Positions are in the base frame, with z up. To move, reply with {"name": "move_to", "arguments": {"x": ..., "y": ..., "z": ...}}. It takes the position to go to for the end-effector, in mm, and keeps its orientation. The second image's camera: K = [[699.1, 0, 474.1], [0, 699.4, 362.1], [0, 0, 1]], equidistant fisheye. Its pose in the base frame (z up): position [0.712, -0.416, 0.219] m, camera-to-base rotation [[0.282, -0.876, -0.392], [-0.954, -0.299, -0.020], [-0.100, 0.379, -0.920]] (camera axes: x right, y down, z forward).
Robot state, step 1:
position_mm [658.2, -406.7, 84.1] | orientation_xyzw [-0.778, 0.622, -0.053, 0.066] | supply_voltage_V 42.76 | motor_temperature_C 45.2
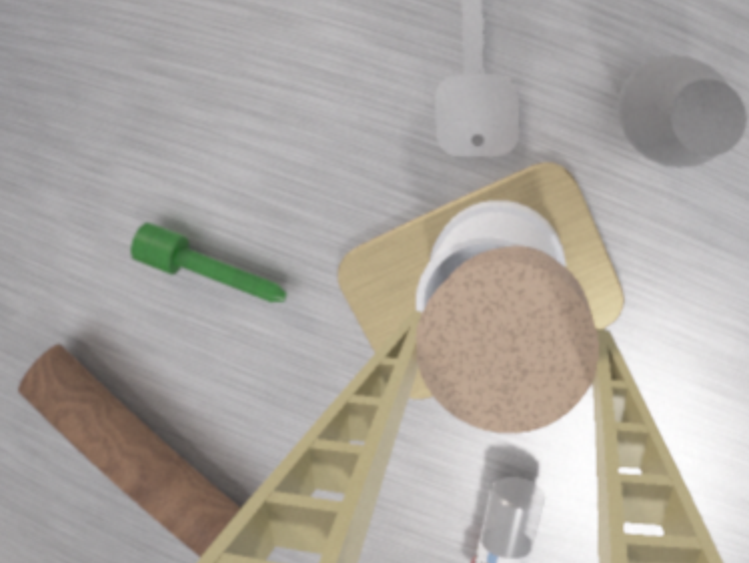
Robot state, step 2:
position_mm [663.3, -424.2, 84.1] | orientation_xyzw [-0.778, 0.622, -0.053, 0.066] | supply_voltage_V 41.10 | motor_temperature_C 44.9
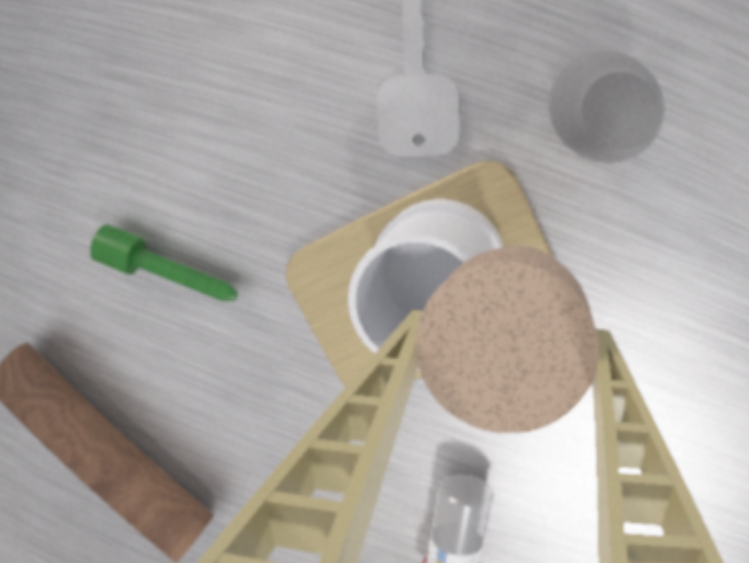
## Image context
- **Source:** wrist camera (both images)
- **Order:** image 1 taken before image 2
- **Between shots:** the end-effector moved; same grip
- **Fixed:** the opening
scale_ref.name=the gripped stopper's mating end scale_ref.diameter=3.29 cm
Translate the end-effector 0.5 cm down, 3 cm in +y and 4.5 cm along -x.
{"name": "move_to", "arguments": {"x": 618.3, "y": -394.2, "z": 79.1}}
